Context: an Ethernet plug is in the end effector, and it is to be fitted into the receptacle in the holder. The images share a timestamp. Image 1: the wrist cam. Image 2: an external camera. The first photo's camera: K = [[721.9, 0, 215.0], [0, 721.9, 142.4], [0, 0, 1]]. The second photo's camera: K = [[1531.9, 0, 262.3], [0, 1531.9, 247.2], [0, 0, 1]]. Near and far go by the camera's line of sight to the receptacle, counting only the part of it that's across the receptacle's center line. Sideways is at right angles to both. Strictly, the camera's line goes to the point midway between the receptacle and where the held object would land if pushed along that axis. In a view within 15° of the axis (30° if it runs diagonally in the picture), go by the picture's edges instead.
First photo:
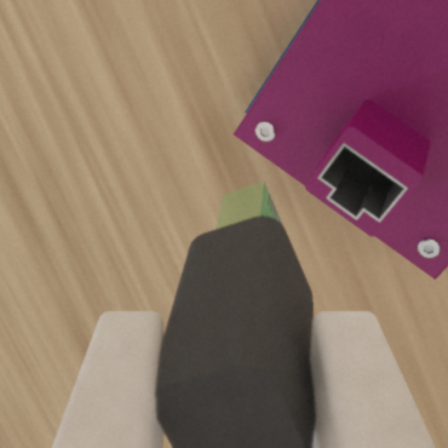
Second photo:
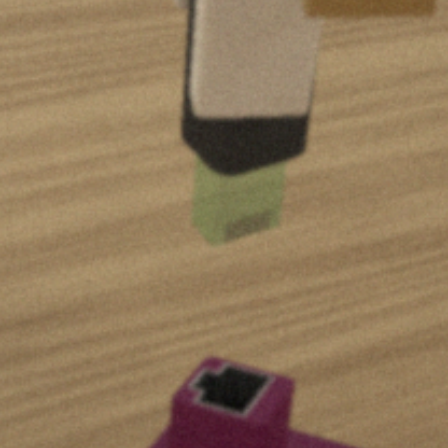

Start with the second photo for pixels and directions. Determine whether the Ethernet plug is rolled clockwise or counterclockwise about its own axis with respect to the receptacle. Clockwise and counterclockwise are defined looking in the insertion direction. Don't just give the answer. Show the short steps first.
Across its tip, its midline runs from [202, 236] to [267, 215]
Matched to the receptacle, that would run from [220, 247] to [249, 205]
So it's rolled about 37° clockwise
Answer: clockwise
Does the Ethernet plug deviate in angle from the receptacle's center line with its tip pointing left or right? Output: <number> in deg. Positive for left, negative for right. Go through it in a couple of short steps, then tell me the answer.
Tip at [235, 225]
10 mm back along its center line: [240, 172]
If it were straight, that would be at [242, 164]
The difference has a component of 0.9 px left
At about 6.79 px/mm, that's 0.9 / 6.79 = 0.1 mm
Its back end leans asin(0.1 / 10) = 1° that way, so its tip points right
Answer: -1
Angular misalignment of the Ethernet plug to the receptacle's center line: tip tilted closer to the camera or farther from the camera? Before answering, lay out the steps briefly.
Tip at [235, 225]
10 mm back along its center line: [240, 172]
If it were straight, that would be at [242, 164]
The difference has a component of 6.1 px closer to the camera
At about 2.56 px/mm, that's 6.1 / 2.56 = 2.4 mm
Its back end leans asin(2.4 / 10) = 14° that way, so its tip points farther from the camera
Answer: farther
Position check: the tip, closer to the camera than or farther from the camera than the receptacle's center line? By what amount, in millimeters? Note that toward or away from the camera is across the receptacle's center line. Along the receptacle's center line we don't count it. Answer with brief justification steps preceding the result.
The second photo: tip at [235, 225], receptacle at [234, 389]
The first photo: tip at [257, 219], receptacle at [361, 182]
Let g be the gap along the axis, d the offset away from the second photo's camera, and s the offset to the right in the second photo
s ≈ -2.7 mm
In the second photo it looks 24.4 mm out along the axis: 0.86 g + 0.5 d = 24.4
In the first photo it looks -11.9 mm across the axis (right is positive): -1.0 d - 0.1 s = -11.9
Solving: g = 21.3 mm, d = 12.2 mm
Answer: farther, 12.2 mm
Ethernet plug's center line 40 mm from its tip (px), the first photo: [235, 405]
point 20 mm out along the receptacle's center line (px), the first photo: [340, 229]
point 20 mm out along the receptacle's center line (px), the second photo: [248, 269]
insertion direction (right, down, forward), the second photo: [-0.11, 0.90, 0.42]
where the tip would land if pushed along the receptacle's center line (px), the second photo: [221, 348]
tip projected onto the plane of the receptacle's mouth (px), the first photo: [291, 173]
